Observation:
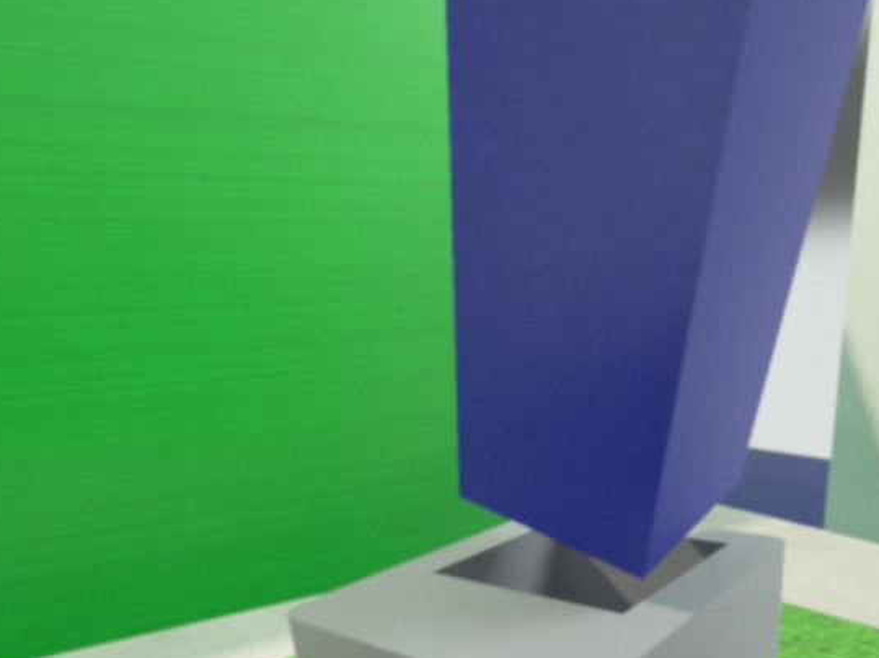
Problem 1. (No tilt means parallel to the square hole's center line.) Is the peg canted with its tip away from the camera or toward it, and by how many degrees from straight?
Tip away from the camera, 19°
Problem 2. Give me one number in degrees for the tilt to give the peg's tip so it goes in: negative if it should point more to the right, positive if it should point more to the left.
-7°
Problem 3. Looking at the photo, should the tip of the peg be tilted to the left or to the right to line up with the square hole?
To the right.
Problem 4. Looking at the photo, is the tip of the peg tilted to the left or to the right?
To the left.
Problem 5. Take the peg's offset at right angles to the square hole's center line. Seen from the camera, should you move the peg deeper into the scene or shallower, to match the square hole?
Deeper
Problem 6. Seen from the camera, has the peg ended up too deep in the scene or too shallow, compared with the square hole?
Too shallow
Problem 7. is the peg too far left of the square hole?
no
